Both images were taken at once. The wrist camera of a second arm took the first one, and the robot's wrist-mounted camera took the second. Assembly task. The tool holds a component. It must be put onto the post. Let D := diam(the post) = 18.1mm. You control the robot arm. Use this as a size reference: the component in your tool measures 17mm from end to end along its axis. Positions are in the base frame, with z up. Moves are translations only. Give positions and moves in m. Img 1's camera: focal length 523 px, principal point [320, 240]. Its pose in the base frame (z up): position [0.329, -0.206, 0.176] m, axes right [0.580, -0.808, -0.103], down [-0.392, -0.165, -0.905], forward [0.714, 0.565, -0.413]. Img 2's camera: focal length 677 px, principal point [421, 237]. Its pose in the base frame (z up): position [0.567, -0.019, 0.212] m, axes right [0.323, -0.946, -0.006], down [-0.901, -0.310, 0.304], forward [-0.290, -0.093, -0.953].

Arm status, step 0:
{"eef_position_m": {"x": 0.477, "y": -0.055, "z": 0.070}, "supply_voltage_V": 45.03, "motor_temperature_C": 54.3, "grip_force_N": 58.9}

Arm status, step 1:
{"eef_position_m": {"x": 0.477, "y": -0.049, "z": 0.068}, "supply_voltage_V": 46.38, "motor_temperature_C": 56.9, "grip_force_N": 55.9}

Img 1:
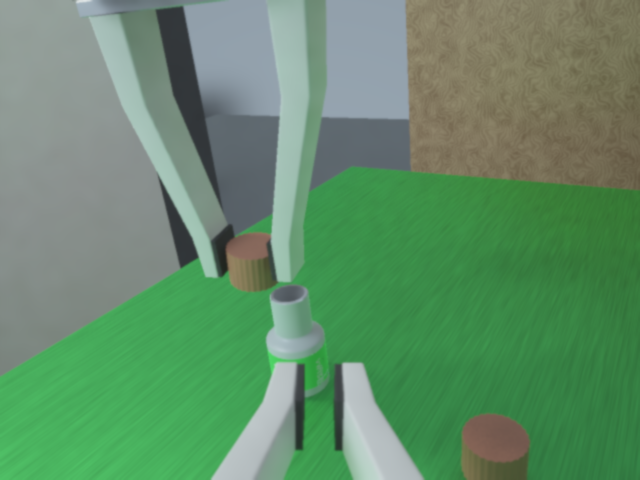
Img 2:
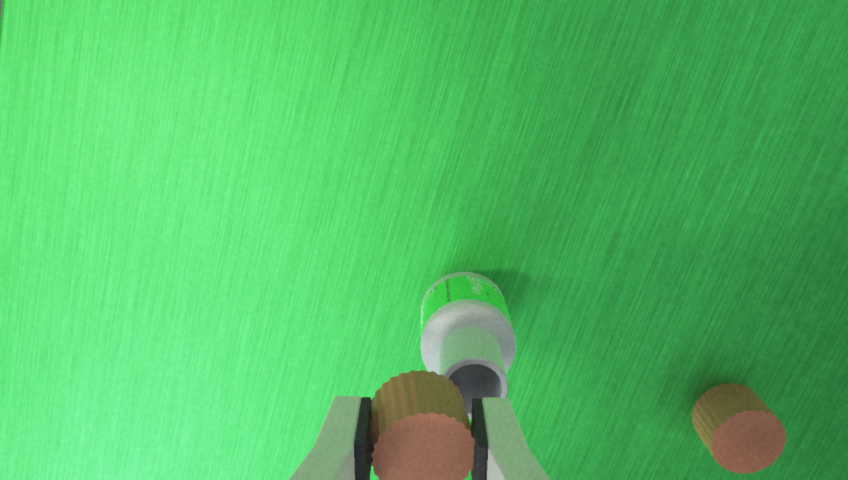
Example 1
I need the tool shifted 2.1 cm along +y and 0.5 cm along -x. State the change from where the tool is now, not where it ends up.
{"x": -0.005, "y": 0.021, "z": 0.000}
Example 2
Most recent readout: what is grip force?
55.9 N
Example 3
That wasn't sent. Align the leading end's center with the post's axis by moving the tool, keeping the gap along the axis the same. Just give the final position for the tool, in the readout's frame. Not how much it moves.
{"x": 0.483, "y": -0.063, "z": 0.068}
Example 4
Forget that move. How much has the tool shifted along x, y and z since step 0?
{"x": 0.000, "y": 0.006, "z": -0.002}
